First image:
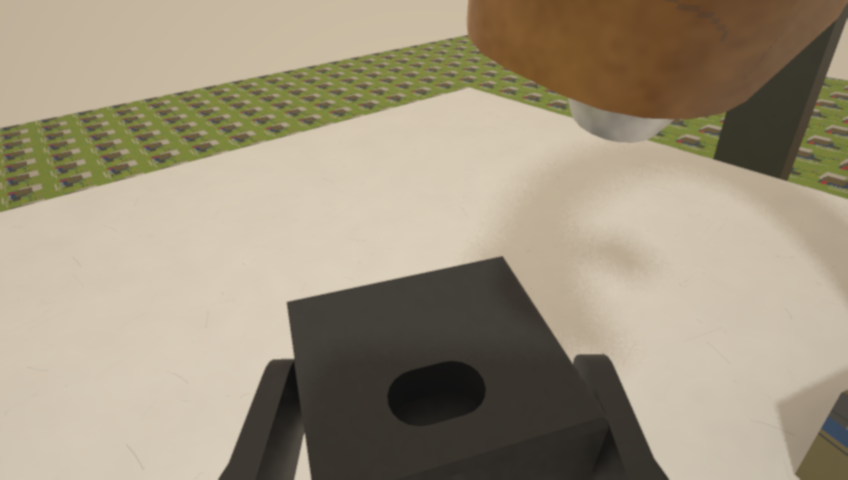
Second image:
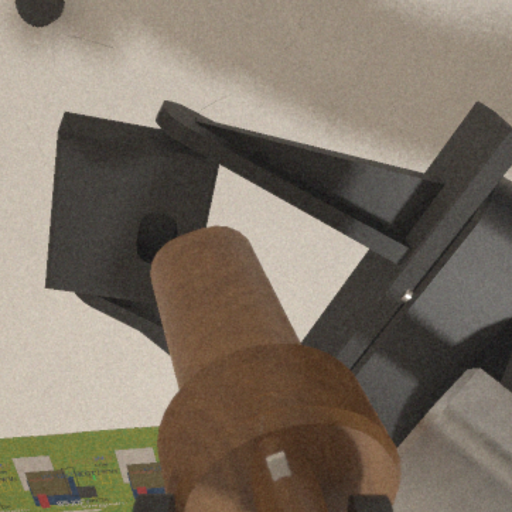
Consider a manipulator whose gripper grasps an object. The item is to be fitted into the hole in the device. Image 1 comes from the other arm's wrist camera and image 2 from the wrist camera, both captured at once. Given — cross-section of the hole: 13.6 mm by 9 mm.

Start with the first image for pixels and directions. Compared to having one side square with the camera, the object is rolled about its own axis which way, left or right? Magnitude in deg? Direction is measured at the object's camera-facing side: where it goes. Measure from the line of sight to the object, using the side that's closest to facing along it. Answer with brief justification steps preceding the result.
Across its tip, its midline runs from (591, 92) to (665, 126)
Square to the camera, that would run from (585, 98) to (670, 119)
So it's rolled about 20° left
Answer: 20° left
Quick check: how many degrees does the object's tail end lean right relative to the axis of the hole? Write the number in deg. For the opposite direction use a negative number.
3
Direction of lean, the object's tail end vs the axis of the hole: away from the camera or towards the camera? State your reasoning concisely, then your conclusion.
If it were straight, the object would be seen about 67° from end-on
It's seen about 61° from end-on
Its tail end leans 67 - 61 = 6° towards the camera, so its tip points away from the camera
Answer: towards
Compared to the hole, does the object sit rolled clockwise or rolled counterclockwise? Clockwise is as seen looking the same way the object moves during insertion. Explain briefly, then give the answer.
Across its tip, its midline runs from (591, 92) to (665, 126)
Matched to the hole, that would run from (605, 87) to (651, 132)
So it's rolled about 28° counterclockwise
Answer: counterclockwise
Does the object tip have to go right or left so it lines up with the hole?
left
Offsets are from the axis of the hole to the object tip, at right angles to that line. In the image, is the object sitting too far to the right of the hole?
Yes
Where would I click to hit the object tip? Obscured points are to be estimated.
(627, 108)
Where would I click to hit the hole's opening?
(436, 391)
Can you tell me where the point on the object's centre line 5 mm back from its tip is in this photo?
(649, 47)
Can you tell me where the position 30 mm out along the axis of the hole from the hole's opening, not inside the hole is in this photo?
(440, 212)
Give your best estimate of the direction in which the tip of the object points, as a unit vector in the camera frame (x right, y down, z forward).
[-0.03, 0.68, 0.73]
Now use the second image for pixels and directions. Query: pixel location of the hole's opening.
(156, 238)
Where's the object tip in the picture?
(207, 282)
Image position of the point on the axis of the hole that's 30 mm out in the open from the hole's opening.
(157, 304)
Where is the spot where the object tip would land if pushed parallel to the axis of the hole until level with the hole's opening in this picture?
(195, 191)
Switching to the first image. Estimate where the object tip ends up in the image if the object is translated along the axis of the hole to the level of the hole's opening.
(547, 409)
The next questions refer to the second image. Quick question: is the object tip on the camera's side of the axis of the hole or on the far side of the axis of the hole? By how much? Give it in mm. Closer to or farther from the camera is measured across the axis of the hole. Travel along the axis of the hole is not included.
11.1 mm to the camera's side
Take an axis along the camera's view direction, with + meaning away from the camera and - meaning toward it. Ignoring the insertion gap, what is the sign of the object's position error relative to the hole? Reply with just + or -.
-
